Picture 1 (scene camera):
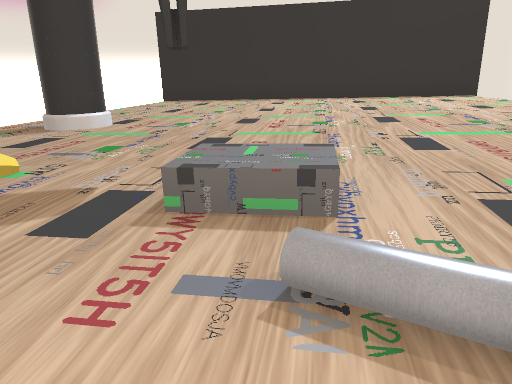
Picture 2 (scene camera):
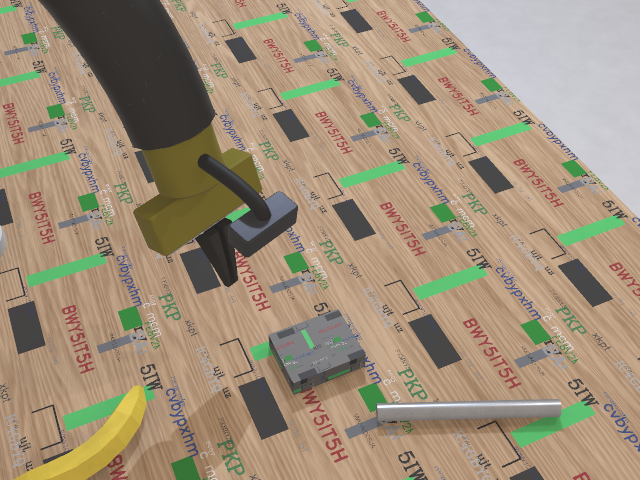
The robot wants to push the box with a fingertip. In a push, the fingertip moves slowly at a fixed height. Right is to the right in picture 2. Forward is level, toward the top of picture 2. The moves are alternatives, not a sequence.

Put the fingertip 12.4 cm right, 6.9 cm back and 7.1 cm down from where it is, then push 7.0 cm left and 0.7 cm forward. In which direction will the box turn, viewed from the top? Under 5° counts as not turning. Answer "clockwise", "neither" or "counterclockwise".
clockwise

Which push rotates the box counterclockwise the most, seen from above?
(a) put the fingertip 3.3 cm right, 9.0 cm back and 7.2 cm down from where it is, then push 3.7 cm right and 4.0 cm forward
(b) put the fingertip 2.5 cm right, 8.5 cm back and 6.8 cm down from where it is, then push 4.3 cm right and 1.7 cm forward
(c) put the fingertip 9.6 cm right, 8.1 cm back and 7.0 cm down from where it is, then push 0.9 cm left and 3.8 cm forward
(b)

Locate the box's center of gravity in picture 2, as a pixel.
[316, 350]

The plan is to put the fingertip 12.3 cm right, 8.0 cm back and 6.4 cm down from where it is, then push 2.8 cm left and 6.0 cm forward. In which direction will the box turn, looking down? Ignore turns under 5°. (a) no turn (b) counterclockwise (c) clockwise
b

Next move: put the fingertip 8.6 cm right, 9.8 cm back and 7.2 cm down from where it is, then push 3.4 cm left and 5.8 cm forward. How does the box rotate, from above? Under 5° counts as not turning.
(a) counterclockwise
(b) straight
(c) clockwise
c

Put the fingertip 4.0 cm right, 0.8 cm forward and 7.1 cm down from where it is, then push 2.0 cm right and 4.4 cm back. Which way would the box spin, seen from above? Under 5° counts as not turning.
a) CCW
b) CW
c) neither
a

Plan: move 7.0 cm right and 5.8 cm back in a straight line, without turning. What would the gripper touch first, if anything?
Nothing

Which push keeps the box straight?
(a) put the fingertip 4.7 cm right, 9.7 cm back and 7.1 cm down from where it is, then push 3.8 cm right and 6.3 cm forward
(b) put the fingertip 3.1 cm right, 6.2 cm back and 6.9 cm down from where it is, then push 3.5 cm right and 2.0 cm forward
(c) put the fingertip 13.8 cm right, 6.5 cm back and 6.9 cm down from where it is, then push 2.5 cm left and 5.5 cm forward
(b)

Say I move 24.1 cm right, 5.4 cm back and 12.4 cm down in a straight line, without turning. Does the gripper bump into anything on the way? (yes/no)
yes

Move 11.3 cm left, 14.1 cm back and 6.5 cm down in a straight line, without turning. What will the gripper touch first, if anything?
The banana

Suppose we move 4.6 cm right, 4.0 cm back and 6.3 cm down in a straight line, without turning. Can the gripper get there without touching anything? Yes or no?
No
